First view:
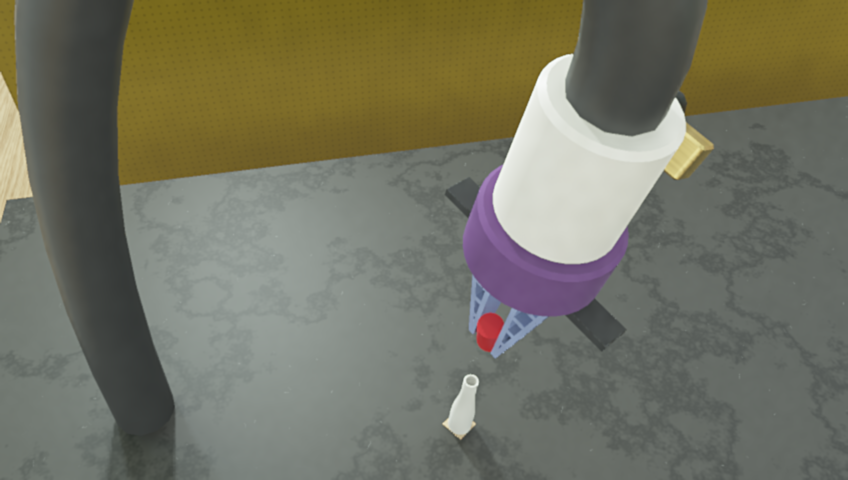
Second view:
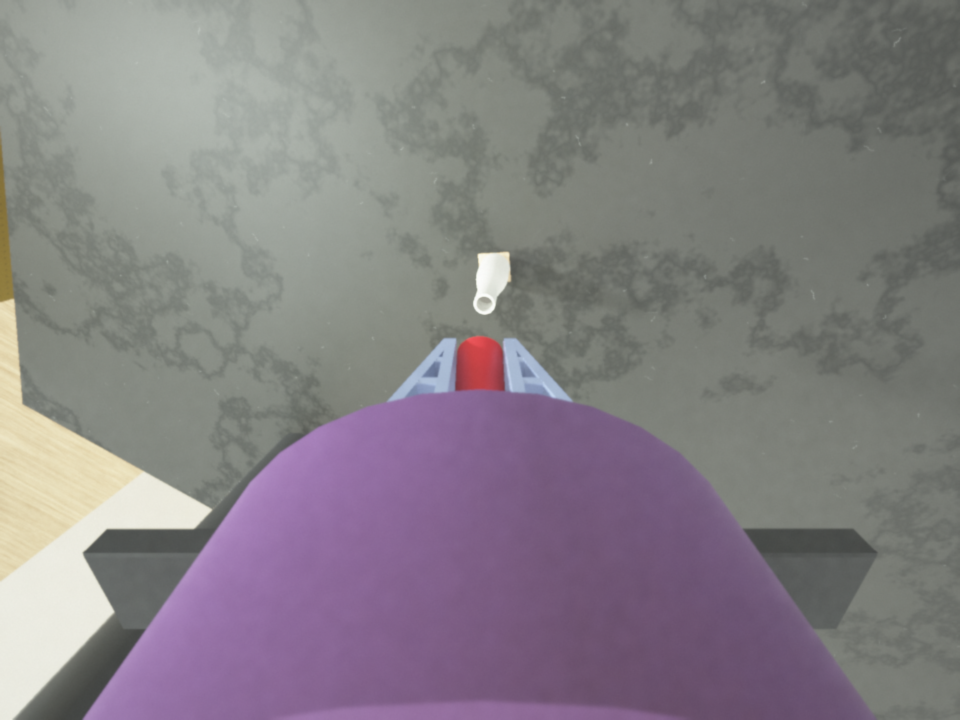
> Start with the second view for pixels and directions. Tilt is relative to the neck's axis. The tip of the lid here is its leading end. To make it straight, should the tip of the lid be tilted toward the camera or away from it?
The tip should be tilted 14° away from the camera.
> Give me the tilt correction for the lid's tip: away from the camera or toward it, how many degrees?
Away from the camera, 14°
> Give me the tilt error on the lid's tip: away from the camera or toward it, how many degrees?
Toward the camera, 14°
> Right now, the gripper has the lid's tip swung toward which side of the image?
Left
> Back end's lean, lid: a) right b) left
a
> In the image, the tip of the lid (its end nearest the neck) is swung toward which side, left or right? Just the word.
left
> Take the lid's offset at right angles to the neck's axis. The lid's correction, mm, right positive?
-3.8 mm
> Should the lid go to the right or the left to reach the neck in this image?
The left
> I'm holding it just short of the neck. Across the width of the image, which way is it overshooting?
To the right.
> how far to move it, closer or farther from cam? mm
farther, 2.6 mm
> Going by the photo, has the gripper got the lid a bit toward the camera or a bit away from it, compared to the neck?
A bit toward the camera, 2.6 mm.
